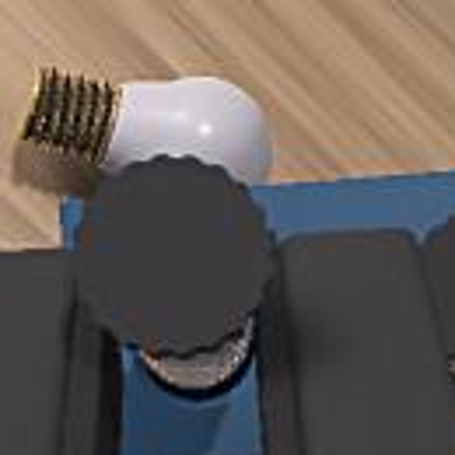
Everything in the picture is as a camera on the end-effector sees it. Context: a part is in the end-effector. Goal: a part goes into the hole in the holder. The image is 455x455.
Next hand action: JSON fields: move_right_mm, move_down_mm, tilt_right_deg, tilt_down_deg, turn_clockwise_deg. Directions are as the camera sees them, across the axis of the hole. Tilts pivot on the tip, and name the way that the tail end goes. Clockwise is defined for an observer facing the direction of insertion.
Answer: {"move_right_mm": 0.0, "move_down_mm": 0.2, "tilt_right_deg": 0, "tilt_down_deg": 0, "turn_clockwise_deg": 0}
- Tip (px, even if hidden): (194, 333)
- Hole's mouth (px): (197, 342)
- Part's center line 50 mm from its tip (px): (174, 261)
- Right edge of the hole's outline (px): (255, 342)
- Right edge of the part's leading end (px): (244, 333)
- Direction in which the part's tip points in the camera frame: [-0.02, 0.15, 0.99]
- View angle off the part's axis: 6°
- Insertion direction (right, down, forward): [-0.02, 0.15, 0.99]
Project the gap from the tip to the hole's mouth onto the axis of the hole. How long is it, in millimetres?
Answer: Hard to tell when looking along the axis: roughly 0 to 13 mm. A look from the side would settle it.
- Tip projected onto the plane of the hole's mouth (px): (197, 341)
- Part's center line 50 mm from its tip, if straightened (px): (174, 260)
